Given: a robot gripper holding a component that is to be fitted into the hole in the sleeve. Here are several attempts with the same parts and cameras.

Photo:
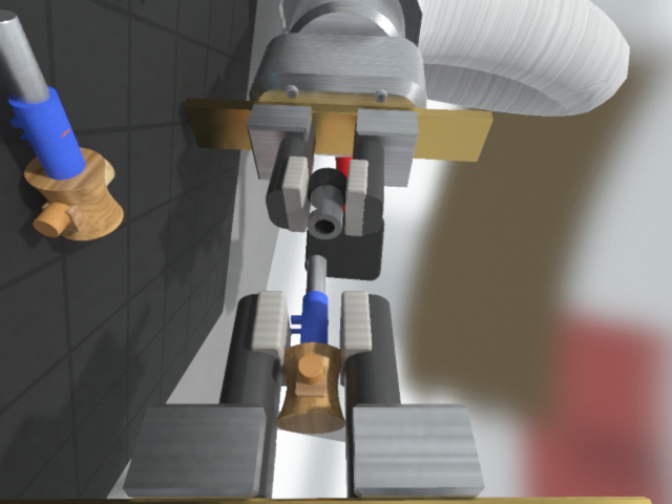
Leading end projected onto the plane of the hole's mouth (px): (320, 227)
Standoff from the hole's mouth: 14.6 mm

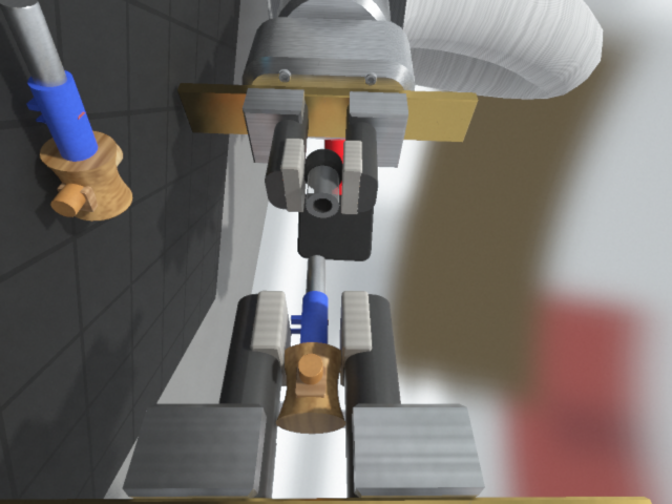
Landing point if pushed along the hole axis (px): (318, 205)
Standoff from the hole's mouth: 24.4 mm

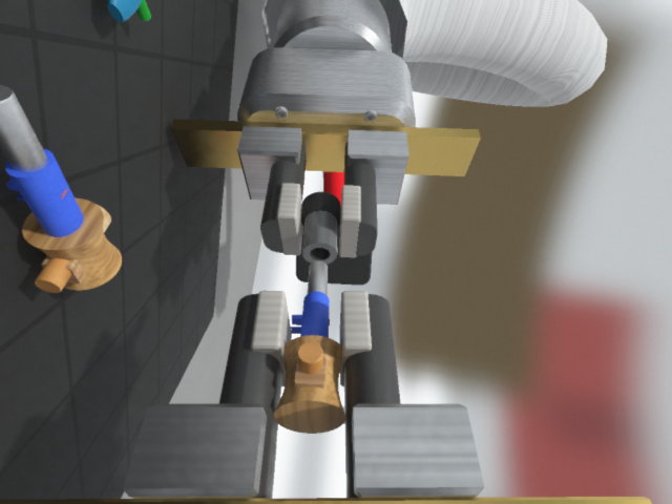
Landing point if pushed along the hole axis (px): (319, 243)
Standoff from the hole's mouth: 9.5 mm
